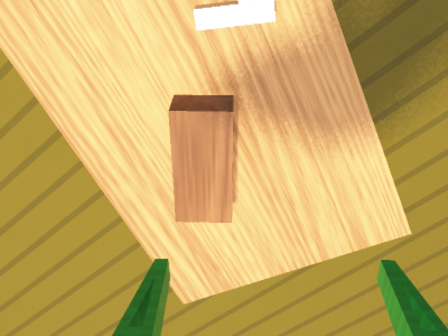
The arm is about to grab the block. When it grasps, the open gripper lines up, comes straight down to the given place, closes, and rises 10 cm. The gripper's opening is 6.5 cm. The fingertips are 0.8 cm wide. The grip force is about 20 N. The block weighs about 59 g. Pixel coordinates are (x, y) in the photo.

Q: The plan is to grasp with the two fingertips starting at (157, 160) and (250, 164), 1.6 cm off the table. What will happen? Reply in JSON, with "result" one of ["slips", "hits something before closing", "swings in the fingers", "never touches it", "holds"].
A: {"result": "holds"}
